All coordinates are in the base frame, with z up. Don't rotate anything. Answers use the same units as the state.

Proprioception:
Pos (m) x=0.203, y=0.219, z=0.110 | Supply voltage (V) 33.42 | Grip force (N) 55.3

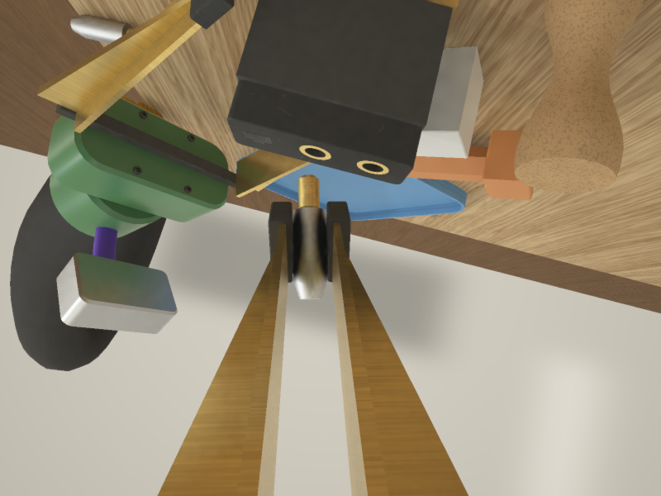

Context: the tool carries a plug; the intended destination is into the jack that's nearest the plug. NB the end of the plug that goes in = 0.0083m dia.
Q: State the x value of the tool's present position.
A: 0.203
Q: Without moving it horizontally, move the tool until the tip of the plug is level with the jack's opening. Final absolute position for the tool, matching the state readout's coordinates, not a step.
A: x=0.203, y=0.219, z=0.098
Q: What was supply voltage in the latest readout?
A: 33.42 V
